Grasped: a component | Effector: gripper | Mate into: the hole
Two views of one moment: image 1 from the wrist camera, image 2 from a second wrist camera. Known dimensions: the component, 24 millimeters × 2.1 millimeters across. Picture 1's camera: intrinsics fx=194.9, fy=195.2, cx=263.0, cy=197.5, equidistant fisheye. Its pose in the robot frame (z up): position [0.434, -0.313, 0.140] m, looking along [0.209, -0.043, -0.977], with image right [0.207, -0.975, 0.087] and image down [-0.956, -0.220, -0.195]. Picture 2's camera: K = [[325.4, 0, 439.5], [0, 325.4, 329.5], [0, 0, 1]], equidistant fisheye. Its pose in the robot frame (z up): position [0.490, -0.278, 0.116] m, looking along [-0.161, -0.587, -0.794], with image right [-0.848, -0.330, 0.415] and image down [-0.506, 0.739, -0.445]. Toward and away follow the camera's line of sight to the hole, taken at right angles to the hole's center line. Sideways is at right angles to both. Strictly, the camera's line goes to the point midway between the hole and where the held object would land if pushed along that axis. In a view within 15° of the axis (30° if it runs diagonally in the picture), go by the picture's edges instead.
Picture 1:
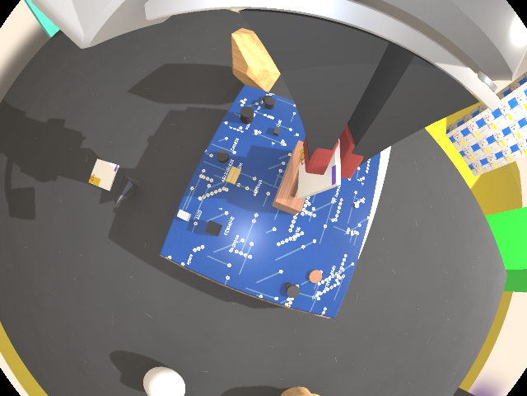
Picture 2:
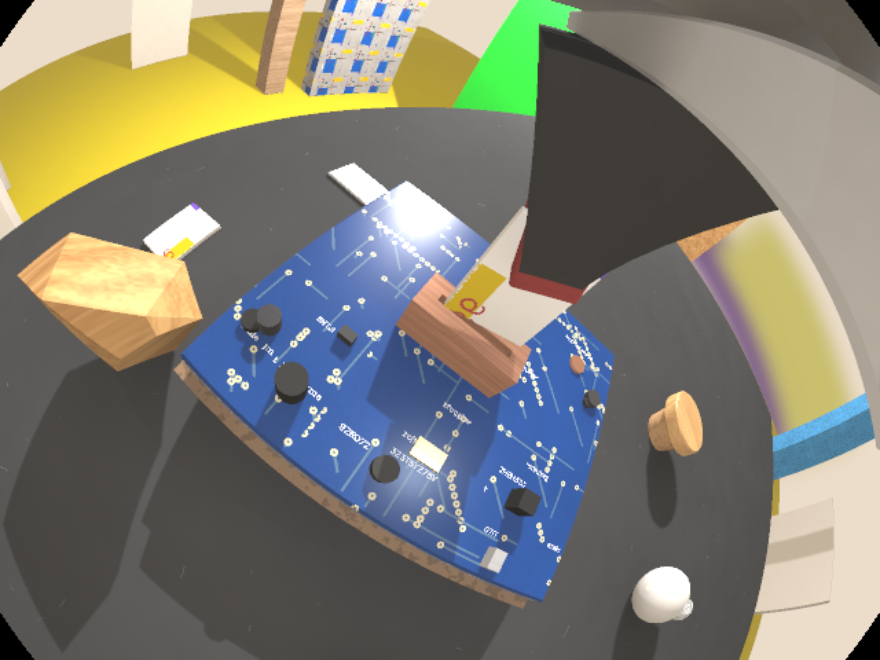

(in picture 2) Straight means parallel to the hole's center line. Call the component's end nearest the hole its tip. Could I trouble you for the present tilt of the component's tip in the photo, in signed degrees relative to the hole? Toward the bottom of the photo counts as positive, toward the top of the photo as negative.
+2°
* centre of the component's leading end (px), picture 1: (300, 174)
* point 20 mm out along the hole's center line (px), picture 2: (521, 285)
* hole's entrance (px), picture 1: (300, 173)
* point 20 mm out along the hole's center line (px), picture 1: (313, 157)
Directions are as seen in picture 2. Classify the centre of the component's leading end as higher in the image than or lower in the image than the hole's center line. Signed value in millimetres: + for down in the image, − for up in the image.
1.1
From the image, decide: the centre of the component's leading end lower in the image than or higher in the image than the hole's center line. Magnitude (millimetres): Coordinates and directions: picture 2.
lower, 1.1 mm
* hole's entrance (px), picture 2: (476, 326)
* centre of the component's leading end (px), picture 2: (484, 324)
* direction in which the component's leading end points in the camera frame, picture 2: [-0.47, 0.53, 0.70]
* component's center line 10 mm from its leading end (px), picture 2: (507, 302)
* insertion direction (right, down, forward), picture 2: [-0.42, 0.44, 0.79]
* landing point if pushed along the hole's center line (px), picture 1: (299, 175)
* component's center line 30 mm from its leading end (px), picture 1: (334, 151)
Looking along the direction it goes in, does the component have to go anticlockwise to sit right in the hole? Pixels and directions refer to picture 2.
No
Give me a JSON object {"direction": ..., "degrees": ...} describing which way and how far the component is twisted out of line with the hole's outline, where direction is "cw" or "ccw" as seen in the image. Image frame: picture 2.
{"direction": "ccw", "degrees": 16}
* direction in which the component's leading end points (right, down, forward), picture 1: [-0.22, 0.15, 0.96]
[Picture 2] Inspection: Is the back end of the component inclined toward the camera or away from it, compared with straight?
The back end is inclined 8° away from the camera.
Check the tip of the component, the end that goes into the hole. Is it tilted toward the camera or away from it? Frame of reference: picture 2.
Toward the camera
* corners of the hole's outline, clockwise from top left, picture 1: (304, 151), (309, 153), (294, 197), (289, 195)
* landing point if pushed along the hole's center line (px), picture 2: (479, 328)
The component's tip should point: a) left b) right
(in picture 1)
b
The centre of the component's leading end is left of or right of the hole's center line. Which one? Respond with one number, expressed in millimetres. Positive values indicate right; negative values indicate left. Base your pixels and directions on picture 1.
-0.4
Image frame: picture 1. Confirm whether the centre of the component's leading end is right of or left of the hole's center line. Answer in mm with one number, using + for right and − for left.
-0.4
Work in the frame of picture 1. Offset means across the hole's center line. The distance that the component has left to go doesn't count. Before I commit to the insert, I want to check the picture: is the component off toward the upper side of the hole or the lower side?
It's off toward the lower side in the picture.
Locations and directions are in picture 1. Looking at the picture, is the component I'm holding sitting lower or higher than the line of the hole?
lower
